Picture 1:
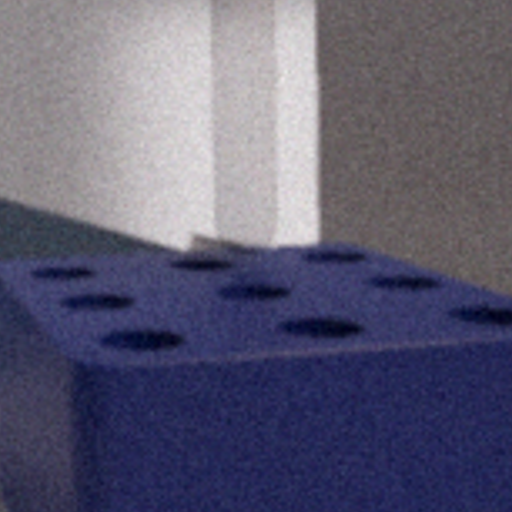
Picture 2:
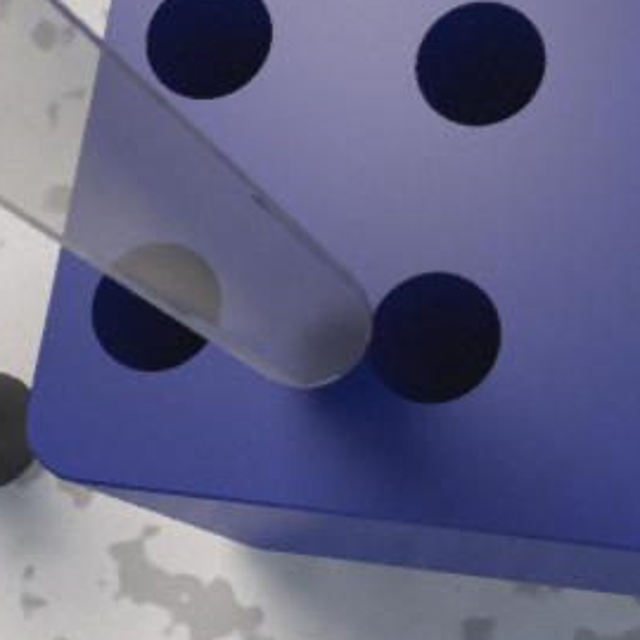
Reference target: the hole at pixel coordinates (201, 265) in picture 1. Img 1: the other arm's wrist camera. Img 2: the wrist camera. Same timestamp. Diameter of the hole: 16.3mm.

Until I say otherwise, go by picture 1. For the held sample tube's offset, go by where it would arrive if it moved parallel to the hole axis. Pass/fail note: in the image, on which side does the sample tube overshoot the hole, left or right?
Right
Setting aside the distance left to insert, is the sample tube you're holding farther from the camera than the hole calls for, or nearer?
Farther
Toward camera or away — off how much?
5.9 mm away from the camera.
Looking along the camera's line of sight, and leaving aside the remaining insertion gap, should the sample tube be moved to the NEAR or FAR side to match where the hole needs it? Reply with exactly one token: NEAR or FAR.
NEAR
